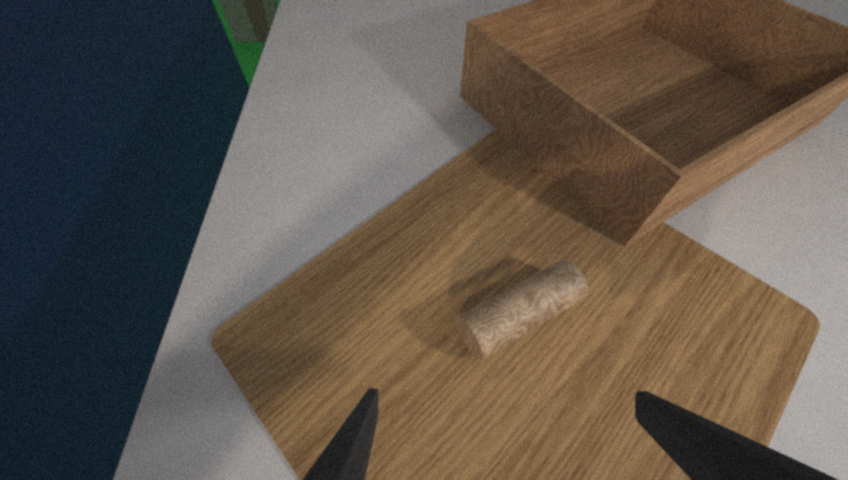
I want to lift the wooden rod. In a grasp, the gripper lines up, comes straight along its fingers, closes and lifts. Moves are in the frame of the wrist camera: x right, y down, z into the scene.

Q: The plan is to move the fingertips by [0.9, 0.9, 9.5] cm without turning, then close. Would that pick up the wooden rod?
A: No.

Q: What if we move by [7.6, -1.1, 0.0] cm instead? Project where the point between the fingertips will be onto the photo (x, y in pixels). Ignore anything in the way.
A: [691, 377]

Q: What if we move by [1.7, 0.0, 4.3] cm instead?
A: [520, 367]

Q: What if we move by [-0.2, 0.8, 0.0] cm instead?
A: [502, 423]

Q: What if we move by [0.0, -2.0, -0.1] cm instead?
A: [507, 354]
